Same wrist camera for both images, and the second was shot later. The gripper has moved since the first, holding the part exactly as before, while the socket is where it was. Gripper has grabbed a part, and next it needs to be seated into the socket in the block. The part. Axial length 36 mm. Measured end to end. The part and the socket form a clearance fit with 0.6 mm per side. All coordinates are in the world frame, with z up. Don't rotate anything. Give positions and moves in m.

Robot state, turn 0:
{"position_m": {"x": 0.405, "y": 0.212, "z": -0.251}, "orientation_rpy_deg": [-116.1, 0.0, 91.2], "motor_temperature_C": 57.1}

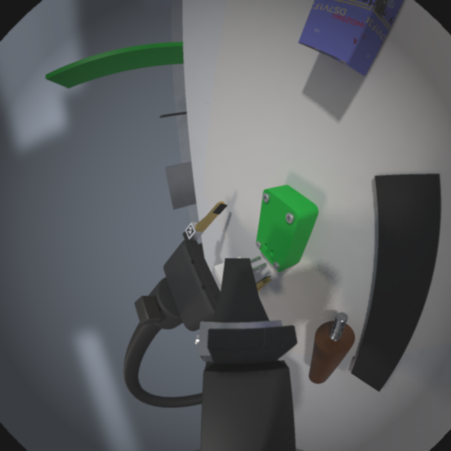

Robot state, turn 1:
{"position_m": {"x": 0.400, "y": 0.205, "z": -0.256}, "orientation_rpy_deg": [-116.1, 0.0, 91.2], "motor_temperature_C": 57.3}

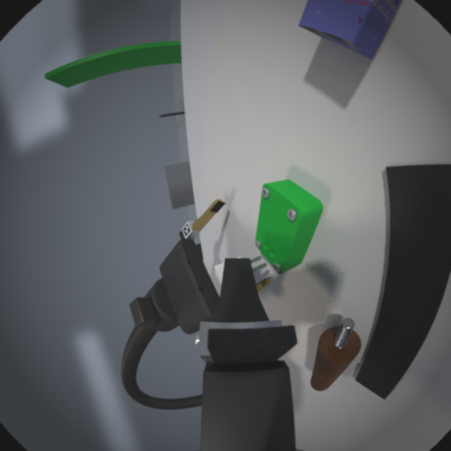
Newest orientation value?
[-116.1, 0.0, 91.2]
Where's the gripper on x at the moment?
0.400 m
